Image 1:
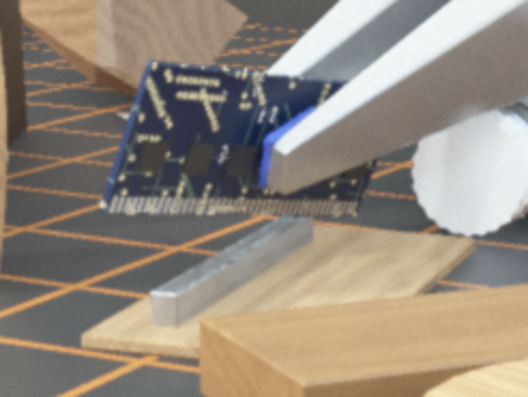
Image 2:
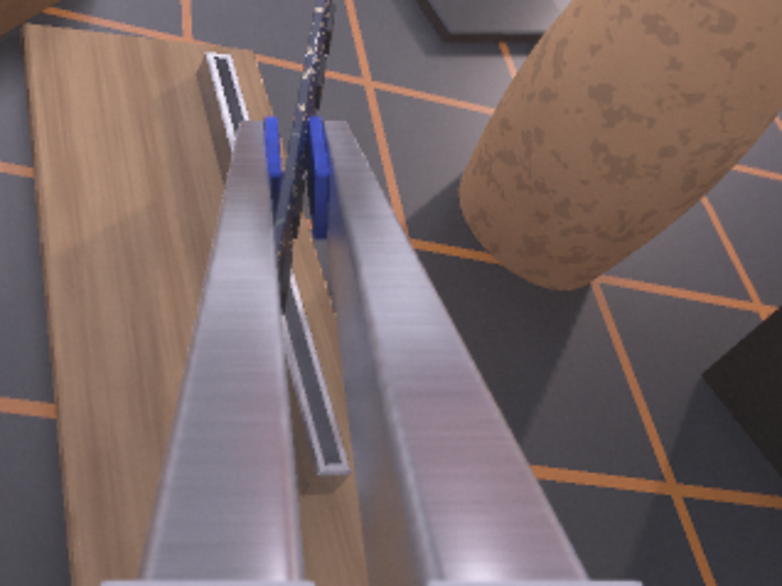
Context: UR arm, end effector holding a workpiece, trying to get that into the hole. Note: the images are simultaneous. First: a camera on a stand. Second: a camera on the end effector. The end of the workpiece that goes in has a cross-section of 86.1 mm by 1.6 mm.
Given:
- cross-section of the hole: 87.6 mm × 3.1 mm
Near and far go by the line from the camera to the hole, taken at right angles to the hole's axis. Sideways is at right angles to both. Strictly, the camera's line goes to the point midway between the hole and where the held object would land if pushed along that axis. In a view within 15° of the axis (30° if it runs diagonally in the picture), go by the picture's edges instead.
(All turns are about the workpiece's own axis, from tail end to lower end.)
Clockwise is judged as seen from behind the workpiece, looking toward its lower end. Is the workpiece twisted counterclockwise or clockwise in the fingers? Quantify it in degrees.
11° clockwise
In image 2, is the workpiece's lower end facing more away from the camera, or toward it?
Away
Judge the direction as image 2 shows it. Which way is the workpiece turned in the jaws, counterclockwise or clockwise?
Clockwise
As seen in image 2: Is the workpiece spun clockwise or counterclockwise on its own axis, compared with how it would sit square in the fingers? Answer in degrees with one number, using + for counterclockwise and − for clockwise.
-11
